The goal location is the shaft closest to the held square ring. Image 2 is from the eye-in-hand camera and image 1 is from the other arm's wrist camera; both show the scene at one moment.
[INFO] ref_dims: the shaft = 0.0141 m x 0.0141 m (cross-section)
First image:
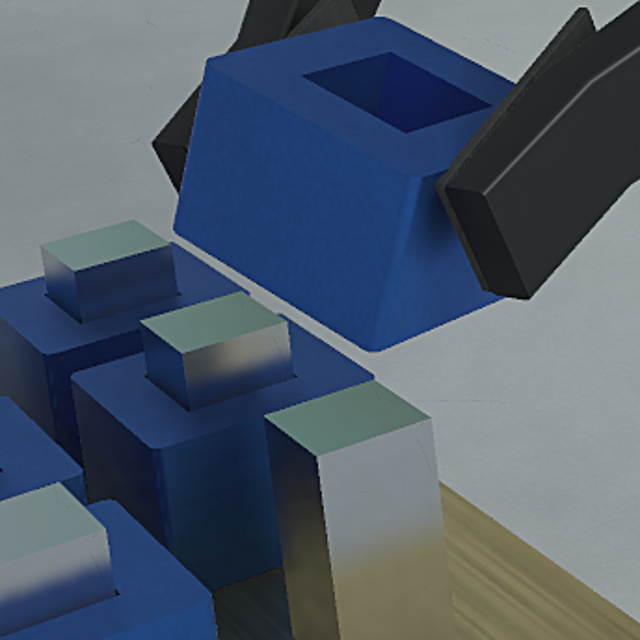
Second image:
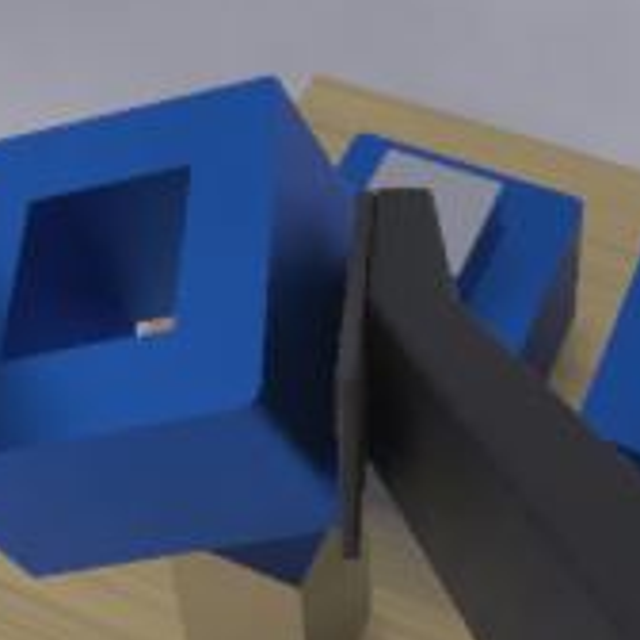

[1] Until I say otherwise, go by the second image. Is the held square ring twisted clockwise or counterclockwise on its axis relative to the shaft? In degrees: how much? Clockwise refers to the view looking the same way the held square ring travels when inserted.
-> Counterclockwise, 22 deg
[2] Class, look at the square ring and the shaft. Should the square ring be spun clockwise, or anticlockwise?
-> clockwise
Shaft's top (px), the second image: (265,496)
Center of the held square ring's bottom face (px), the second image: (205,384)
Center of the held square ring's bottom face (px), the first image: (359,257)
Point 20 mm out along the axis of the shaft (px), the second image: (249,367)
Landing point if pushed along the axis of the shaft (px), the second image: (224,507)
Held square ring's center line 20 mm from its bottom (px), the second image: (98,262)
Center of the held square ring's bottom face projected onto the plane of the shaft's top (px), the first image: (379,418)
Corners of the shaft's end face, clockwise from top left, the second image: (235,412), (363,461), (299,590), (163,533)
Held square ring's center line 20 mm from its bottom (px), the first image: (397,92)
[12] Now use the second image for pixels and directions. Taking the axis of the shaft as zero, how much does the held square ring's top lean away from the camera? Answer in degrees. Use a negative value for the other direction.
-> -2
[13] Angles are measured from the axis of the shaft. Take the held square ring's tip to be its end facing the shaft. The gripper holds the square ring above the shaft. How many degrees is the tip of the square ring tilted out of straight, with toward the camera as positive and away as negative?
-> -2°
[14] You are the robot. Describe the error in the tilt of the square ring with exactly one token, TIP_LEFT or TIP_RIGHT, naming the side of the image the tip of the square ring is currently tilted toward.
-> TIP_RIGHT
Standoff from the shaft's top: 19 mm
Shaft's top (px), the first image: (346,416)
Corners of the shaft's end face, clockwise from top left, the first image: (263,415), (374,379), (431,417), (316,456)
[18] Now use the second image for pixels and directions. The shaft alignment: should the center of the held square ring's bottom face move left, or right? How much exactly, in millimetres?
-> Right, 4 mm
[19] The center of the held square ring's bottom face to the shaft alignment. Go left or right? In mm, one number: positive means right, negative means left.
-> 4
